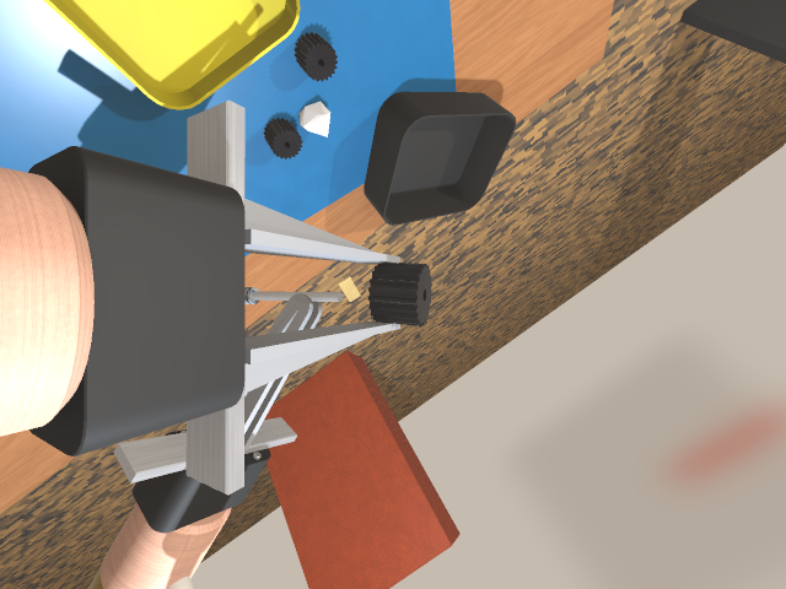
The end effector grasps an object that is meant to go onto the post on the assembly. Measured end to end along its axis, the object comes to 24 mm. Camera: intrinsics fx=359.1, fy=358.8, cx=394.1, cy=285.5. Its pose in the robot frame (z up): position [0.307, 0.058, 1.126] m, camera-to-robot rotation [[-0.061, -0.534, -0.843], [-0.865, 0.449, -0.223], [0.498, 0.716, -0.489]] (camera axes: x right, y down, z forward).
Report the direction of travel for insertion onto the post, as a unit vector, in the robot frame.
[-0.31, 0.69, -0.66]

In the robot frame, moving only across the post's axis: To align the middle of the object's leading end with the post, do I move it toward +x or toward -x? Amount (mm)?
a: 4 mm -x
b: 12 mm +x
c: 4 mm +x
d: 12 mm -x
a

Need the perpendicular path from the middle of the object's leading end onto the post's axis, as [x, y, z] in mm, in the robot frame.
[-3.7, -0.1, 1.6]

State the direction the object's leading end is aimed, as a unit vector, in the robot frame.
[-0.18, 0.72, -0.67]
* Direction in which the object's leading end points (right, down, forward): [-0.94, -0.06, 0.32]
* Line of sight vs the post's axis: 56.0 degrees

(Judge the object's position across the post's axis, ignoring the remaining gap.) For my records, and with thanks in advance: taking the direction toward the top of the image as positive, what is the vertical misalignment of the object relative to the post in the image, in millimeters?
+3 mm

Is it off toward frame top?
Yes
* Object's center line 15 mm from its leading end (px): (407, 293)

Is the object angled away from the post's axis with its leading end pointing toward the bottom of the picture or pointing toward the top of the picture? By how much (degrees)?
3.2 degrees up

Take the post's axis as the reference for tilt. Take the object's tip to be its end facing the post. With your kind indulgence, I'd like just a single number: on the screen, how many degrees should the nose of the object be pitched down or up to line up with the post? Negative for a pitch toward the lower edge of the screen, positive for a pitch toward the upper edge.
-3.2°
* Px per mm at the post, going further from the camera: 1.0
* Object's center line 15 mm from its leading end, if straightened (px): (406, 292)
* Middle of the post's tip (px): (340, 297)
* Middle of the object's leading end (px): (379, 291)

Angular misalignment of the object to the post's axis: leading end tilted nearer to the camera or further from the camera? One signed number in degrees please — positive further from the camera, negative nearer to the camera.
-6.6

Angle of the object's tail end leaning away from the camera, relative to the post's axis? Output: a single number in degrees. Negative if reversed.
+6.6
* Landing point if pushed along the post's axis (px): (337, 291)
